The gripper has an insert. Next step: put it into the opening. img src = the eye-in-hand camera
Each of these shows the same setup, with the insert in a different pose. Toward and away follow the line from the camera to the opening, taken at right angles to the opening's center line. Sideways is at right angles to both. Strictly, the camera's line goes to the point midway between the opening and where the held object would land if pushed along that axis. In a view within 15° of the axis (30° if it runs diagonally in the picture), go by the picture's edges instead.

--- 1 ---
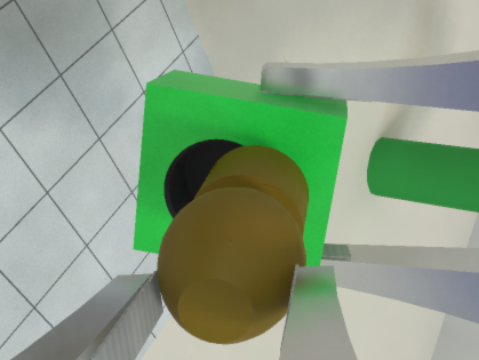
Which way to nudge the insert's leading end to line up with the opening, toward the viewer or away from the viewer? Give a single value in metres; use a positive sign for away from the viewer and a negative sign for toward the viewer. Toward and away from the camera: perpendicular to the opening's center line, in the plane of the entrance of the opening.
0.0064
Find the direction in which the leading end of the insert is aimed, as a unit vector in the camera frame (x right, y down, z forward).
[0.05, -0.37, 0.93]

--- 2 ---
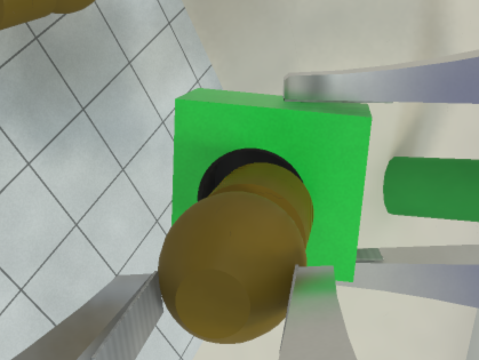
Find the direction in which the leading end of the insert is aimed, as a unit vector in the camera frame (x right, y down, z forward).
[0.09, -0.26, 0.96]

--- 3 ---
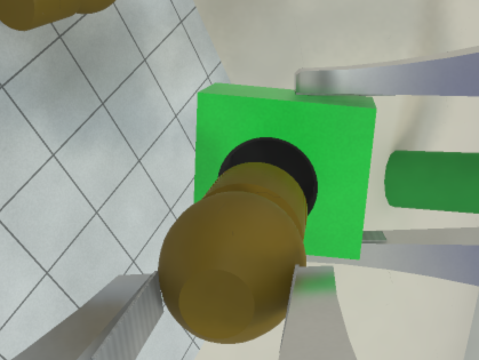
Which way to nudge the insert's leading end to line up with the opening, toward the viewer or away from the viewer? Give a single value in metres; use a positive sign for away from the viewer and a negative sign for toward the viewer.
0.0000
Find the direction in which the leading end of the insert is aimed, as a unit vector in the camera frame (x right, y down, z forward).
[0.04, -0.26, 0.96]

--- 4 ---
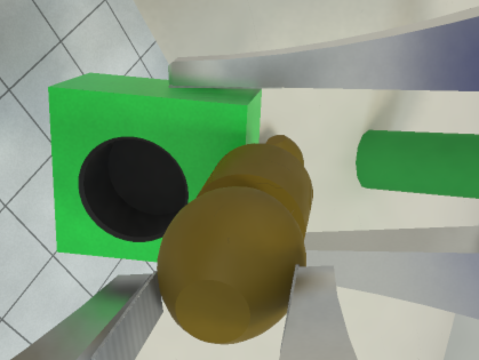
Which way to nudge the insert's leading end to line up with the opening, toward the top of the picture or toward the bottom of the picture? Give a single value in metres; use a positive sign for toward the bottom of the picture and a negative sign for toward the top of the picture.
0.0022
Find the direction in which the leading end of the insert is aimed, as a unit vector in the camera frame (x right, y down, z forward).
[0.08, -0.39, 0.92]

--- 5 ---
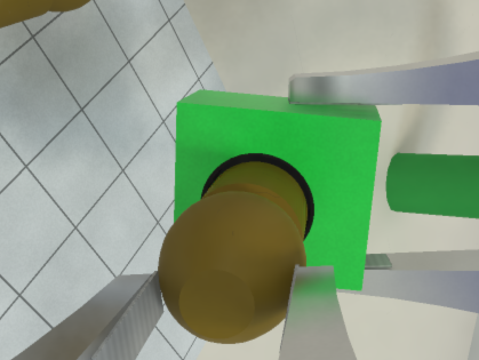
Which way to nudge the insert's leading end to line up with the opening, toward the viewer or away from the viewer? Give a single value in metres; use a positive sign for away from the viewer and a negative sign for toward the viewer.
-0.0001
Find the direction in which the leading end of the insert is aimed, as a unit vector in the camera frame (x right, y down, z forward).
[0.04, -0.27, 0.96]
